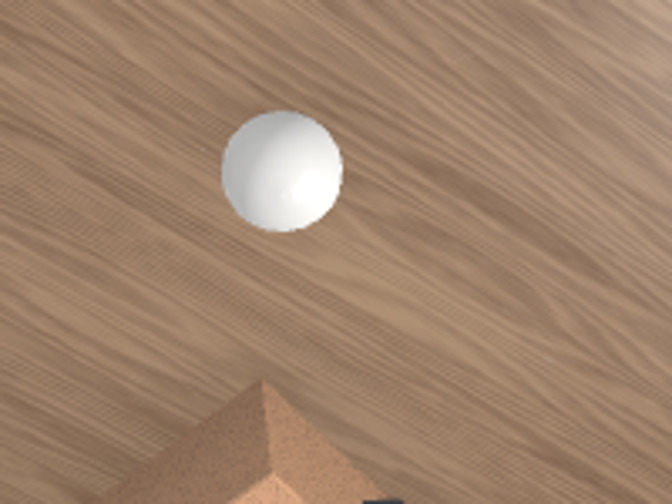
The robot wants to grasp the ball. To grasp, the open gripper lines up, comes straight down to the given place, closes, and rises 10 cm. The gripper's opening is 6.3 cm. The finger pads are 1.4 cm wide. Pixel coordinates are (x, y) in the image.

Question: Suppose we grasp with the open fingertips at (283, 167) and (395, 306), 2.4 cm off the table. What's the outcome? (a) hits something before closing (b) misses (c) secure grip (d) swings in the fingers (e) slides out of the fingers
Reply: a
